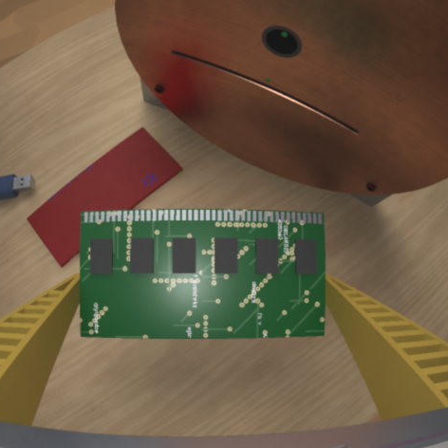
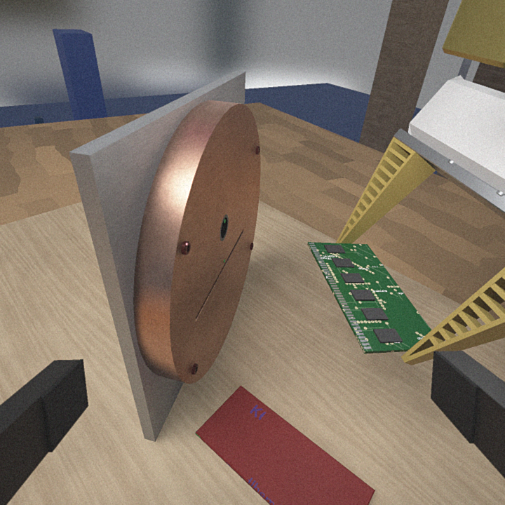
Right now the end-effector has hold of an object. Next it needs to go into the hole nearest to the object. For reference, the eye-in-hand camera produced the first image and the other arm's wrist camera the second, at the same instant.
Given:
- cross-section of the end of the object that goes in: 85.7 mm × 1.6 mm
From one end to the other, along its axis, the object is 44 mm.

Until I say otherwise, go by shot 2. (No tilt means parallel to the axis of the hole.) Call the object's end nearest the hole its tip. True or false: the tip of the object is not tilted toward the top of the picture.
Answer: True

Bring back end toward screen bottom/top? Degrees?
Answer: Toward screen bottom, 10.6°

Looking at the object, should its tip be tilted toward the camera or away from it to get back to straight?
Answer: away

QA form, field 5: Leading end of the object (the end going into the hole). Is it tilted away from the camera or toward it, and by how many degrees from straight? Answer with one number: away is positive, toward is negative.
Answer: -23.8°
